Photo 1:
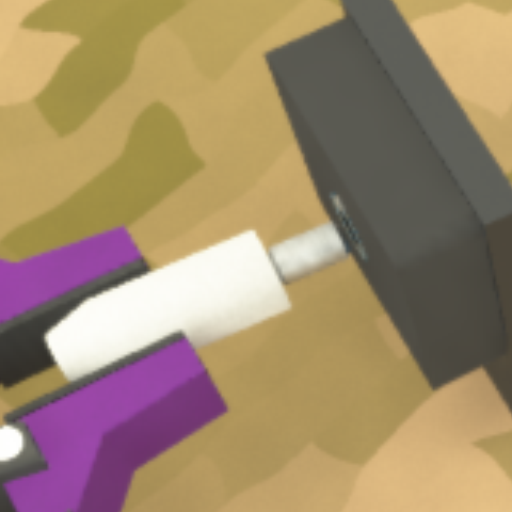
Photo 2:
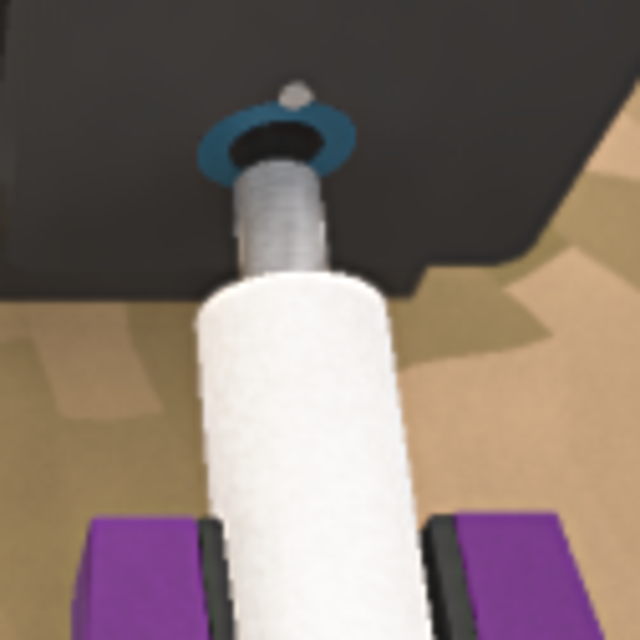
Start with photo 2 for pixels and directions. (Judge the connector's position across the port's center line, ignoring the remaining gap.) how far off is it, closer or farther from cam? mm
farther, 1.6 mm
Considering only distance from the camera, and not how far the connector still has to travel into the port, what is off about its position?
It is too far from the camera
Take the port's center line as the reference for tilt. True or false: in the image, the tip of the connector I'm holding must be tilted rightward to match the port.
False
